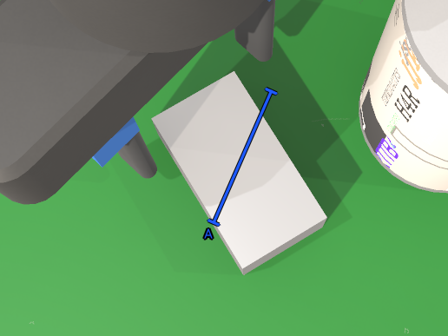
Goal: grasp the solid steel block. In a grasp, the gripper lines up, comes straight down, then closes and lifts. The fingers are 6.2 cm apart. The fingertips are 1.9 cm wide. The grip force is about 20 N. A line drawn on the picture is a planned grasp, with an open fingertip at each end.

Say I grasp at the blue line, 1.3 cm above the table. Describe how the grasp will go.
A finger hits the solid steel block on the way in.
